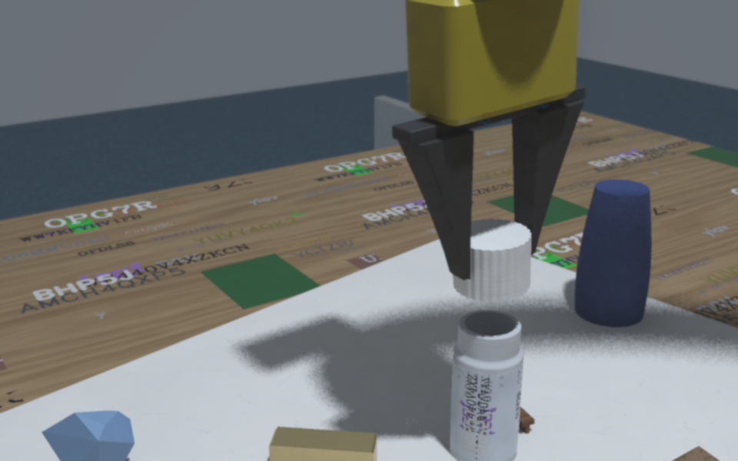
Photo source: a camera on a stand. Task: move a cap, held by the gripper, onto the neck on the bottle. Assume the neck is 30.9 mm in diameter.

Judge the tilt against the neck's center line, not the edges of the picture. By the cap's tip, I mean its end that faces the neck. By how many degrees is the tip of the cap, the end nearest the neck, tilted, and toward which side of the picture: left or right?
2.5° to the right

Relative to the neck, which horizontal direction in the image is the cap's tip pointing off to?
Right

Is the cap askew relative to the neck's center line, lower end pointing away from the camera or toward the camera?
away

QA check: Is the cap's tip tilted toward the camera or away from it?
The tip is tilted 2.5° away from the camera.

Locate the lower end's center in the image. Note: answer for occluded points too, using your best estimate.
[491, 283]

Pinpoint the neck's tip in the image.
[489, 323]

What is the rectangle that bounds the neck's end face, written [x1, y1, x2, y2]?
[460, 309, 519, 337]

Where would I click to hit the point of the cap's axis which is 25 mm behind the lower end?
[491, 236]

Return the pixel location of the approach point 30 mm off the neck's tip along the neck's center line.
[492, 268]

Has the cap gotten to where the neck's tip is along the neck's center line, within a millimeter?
no

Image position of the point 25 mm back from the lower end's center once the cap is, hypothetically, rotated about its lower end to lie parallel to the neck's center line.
[493, 236]

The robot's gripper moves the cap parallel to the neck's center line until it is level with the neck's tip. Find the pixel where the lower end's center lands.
[489, 324]
